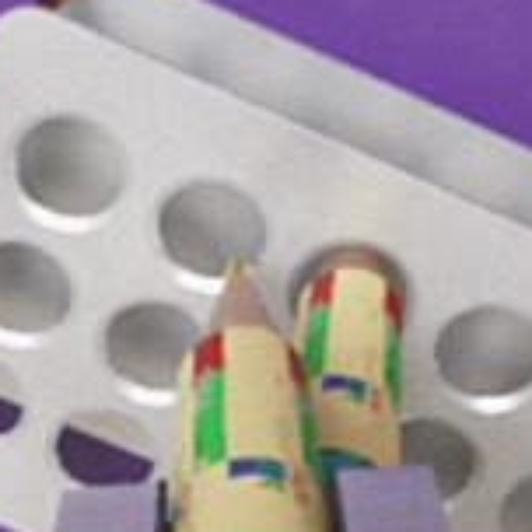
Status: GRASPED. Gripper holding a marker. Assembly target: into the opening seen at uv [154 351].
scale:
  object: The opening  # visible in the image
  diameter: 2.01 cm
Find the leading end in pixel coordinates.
(237, 260)
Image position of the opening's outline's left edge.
(103, 335)
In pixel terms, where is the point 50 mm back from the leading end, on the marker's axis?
(244, 418)
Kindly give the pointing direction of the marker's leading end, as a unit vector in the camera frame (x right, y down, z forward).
[-0.07, -0.29, 0.95]
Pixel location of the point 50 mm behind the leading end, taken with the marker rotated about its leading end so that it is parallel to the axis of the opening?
(185, 448)
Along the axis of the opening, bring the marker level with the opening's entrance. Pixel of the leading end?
(243, 237)
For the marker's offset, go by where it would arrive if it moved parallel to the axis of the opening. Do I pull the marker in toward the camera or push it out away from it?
Push it out away from the camera, 28.7 mm.
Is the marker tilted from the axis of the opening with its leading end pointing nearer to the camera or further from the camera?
Further
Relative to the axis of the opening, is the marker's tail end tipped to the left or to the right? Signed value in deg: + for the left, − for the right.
-7.2
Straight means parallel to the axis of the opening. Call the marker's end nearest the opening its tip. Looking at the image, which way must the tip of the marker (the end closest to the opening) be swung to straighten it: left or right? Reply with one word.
right
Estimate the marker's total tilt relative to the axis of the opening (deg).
10.6°
